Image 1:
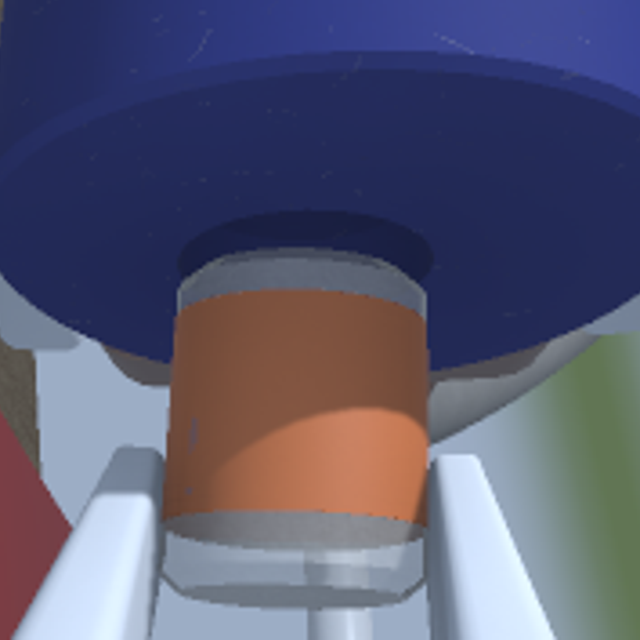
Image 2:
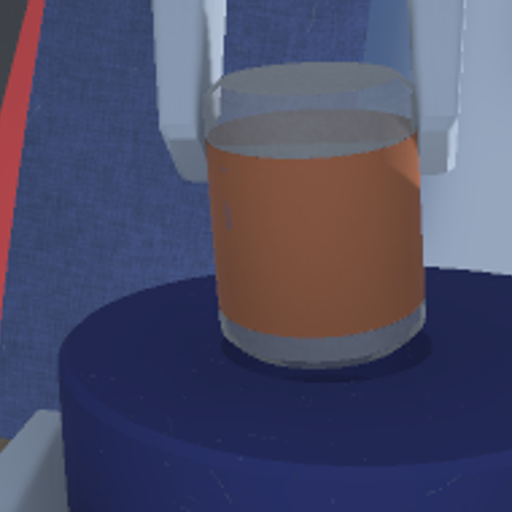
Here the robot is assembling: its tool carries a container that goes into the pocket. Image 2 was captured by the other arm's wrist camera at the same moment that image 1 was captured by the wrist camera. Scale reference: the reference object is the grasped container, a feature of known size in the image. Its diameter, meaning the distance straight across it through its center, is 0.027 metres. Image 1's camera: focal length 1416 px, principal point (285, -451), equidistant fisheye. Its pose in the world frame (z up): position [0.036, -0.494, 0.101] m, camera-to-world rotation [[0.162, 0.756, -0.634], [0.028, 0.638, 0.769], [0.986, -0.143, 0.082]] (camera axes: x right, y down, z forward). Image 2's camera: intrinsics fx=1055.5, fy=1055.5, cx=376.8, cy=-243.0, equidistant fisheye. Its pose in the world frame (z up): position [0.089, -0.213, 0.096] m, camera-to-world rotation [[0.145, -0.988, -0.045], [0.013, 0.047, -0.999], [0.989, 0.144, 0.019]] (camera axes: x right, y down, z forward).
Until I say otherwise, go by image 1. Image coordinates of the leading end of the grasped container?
(302, 283)

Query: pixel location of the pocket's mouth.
(305, 266)

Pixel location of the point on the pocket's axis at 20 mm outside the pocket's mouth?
(309, 433)

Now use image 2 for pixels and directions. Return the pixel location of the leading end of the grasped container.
(323, 331)

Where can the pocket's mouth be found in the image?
(327, 344)

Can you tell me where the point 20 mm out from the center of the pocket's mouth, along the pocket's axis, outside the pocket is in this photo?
(326, 204)

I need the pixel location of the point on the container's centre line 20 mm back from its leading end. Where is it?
(315, 194)

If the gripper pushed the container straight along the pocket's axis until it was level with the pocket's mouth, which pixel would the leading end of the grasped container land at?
(324, 345)

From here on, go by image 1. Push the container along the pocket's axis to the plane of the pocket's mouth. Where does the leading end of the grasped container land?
(302, 267)

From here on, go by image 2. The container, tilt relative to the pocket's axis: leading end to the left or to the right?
Right

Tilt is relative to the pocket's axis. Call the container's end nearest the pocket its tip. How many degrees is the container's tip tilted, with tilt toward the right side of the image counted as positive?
3°

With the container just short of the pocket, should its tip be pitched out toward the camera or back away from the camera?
Out toward the camera

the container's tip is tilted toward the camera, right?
no
